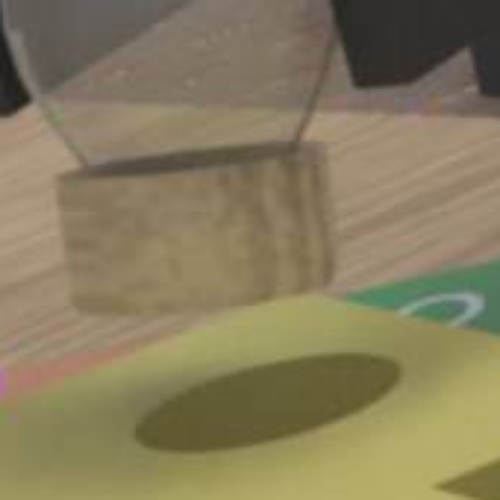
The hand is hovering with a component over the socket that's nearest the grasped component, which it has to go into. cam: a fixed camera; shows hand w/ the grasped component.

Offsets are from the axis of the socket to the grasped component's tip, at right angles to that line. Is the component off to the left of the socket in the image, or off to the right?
It's off to the left.

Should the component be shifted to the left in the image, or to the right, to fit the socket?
It should be shifted to the right.

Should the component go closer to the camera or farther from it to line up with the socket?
Closer

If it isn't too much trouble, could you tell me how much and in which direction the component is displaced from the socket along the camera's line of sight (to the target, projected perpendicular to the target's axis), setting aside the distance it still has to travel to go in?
4.4 mm away from the camera

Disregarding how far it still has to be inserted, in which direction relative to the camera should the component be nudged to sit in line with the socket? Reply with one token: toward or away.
toward

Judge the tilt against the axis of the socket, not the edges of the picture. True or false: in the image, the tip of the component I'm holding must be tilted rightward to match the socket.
True

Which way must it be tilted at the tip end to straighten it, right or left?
right

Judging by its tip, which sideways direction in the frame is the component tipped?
Left

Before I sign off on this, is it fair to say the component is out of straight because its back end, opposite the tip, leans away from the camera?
Yes
